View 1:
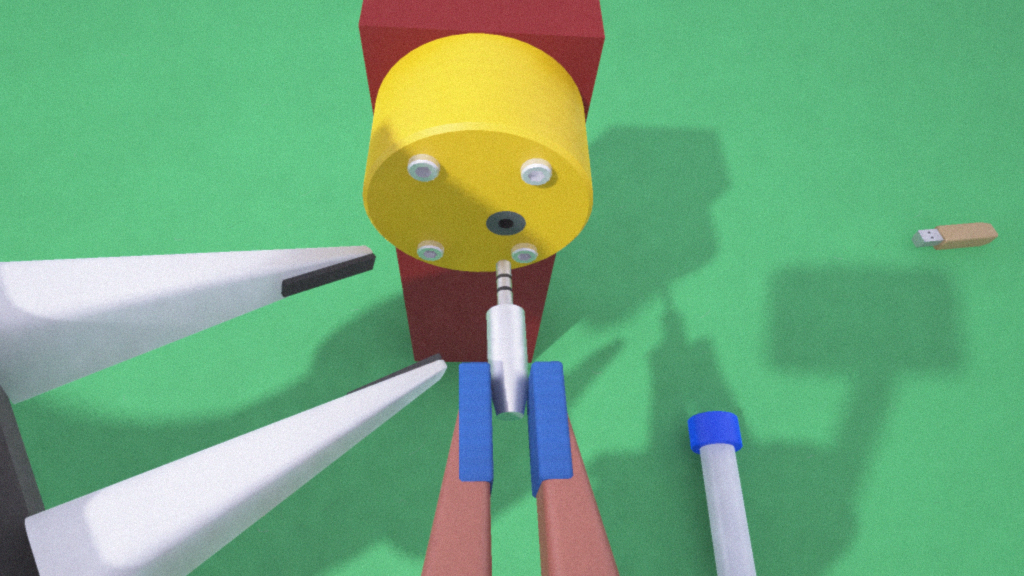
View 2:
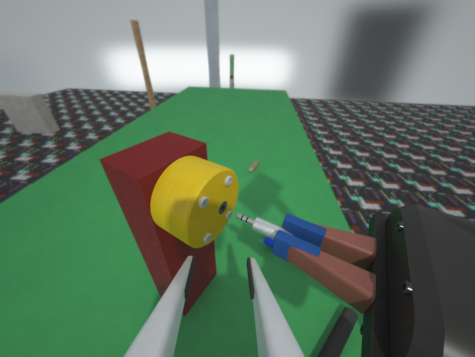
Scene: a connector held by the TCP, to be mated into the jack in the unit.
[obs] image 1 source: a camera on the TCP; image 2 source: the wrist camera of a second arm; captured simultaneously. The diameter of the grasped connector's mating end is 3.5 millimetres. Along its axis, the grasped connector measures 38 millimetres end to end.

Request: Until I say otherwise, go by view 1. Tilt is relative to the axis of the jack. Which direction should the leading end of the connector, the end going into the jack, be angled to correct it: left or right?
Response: right
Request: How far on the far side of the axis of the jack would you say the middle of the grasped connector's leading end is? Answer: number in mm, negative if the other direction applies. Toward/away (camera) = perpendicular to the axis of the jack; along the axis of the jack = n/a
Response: 0.1
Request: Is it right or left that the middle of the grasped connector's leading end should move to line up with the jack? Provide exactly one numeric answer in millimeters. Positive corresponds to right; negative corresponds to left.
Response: 0.7
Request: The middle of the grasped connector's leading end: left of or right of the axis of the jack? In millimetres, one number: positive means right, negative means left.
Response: -0.7
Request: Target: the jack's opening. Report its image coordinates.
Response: [505, 223]
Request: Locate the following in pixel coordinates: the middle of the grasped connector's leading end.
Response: [503, 262]
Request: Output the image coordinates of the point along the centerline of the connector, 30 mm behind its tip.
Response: [508, 379]
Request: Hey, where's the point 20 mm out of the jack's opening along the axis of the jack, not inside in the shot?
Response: [506, 292]
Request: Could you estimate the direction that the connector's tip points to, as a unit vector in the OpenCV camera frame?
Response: [-0.04, -0.85, 0.53]
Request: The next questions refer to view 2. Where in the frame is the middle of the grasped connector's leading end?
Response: [236, 215]
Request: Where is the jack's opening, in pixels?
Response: [223, 207]
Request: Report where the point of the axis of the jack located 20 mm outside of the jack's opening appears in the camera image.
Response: [248, 219]
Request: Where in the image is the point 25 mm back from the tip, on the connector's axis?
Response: [271, 230]
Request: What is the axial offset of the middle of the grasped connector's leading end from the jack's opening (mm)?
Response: 11.6 mm
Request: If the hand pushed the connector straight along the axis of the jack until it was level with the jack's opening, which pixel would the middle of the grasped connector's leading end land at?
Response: [222, 208]
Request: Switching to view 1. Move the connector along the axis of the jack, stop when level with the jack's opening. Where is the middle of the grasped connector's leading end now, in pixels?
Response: [503, 223]
